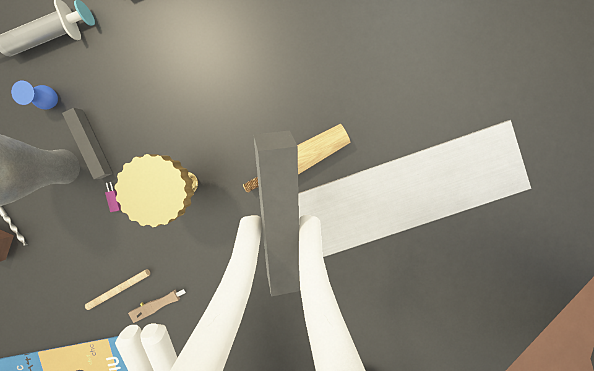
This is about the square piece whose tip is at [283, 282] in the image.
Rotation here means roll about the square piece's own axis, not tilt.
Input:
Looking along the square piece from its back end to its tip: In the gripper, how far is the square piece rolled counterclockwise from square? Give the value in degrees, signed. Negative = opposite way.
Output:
+13

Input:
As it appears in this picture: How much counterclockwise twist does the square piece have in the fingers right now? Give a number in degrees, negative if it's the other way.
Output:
+13
